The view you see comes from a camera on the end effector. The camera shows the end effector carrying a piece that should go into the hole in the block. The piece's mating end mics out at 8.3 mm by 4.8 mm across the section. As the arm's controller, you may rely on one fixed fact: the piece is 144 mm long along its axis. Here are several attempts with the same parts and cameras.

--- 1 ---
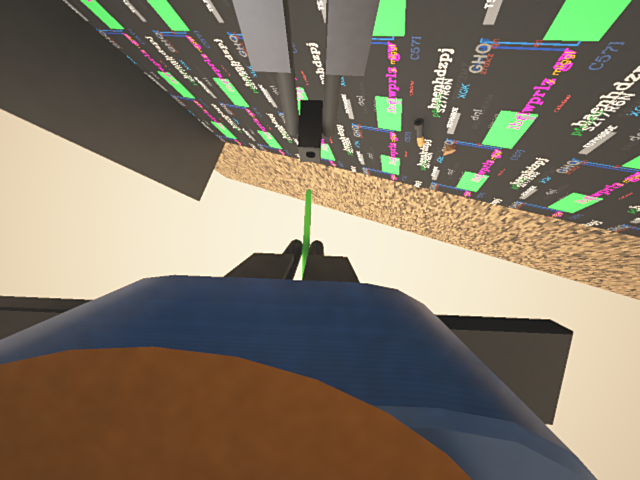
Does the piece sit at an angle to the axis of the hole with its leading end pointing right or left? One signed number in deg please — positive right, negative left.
0
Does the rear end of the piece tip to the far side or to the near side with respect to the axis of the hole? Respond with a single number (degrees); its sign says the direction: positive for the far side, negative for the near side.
0
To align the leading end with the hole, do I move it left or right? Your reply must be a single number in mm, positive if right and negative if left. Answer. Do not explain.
0.0
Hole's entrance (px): [310, 154]
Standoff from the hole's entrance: 26.5 mm

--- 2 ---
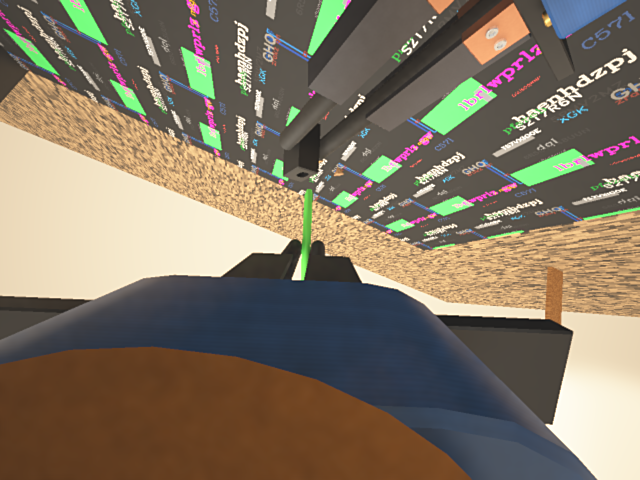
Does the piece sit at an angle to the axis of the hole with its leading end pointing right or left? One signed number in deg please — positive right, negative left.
0
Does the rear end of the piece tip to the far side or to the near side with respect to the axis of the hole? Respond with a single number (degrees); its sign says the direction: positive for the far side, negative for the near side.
0
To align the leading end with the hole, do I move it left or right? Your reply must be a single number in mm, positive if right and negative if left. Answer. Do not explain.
-5.2
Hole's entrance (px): [302, 174]
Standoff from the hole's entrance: 9.6 mm

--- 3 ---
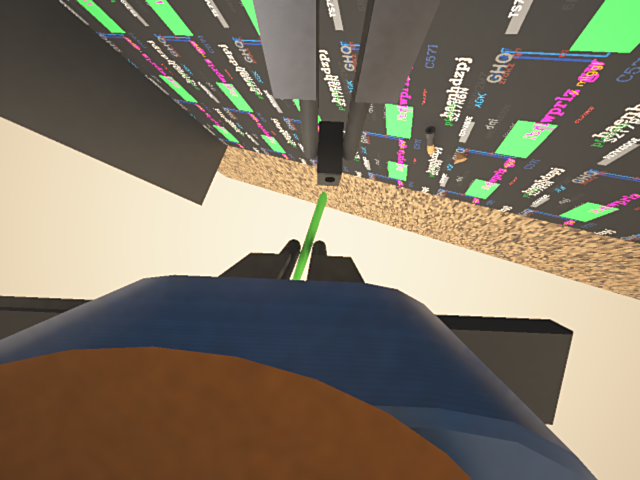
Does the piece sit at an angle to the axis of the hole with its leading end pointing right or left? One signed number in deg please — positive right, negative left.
15
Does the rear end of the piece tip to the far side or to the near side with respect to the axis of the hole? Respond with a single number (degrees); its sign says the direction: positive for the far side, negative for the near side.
-4
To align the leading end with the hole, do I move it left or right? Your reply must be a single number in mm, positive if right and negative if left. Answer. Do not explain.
3.2
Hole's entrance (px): [329, 179]
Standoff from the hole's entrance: 5.9 mm

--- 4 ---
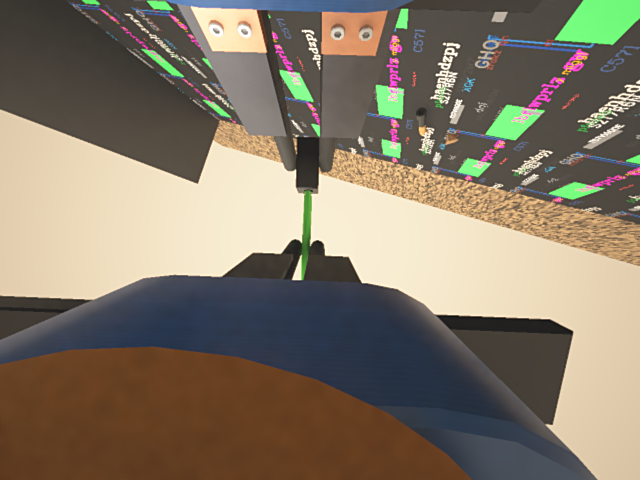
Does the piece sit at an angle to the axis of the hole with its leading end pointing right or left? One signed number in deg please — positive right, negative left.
1
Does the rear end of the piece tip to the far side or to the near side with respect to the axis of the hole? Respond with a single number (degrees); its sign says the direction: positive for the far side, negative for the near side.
-15
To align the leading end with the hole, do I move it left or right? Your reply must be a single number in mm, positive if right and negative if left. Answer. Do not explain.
0.2
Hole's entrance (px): [308, 191]
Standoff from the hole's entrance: 0.8 mm
